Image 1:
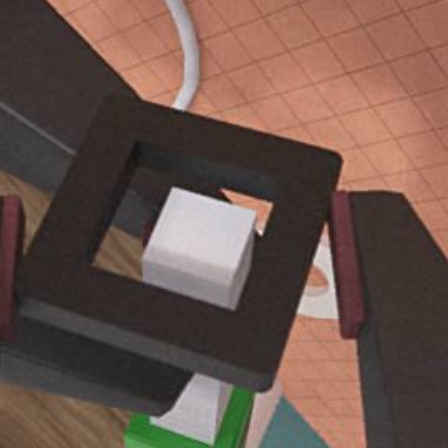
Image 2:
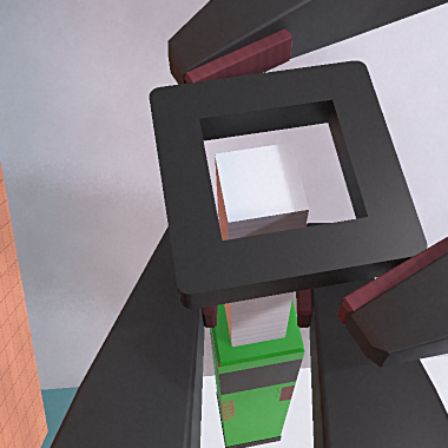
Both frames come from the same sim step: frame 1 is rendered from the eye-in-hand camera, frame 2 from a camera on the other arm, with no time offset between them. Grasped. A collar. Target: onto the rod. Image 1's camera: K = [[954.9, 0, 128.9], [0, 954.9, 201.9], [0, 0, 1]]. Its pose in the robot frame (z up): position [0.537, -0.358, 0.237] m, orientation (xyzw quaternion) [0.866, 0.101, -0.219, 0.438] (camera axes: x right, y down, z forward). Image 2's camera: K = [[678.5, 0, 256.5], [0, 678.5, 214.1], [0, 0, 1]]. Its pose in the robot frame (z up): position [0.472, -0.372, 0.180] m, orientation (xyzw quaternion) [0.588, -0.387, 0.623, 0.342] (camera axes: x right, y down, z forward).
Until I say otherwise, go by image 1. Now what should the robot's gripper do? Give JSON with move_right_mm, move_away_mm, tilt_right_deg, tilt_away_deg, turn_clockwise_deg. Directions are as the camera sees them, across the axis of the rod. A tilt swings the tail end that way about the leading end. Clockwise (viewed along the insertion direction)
{"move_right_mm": 1.9, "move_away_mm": 1.4, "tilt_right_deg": 1, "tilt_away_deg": 0, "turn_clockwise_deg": 0}
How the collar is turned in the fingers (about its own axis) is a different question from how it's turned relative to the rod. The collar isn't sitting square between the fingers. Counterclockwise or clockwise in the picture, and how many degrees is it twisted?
Clockwise, 20°
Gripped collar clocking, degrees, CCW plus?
-20°
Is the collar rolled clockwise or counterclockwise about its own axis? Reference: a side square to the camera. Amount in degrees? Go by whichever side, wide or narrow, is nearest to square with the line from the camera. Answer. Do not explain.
19° clockwise
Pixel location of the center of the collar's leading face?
(182, 243)
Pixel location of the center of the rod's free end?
(200, 234)
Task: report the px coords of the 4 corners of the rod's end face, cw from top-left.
(172, 187), (257, 211), (229, 286), (141, 258)
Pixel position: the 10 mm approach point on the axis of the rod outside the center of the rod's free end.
(202, 182)
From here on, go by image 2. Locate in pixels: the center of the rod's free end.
(260, 181)
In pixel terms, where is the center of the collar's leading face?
(278, 187)
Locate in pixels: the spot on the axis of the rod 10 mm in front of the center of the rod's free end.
(263, 134)
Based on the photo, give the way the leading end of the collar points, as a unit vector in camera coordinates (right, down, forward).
[-0.03, 0.47, 0.88]
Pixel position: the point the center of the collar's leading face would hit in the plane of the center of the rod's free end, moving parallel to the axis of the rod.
(278, 188)
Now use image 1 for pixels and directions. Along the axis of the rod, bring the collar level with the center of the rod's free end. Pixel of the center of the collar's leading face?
(182, 245)
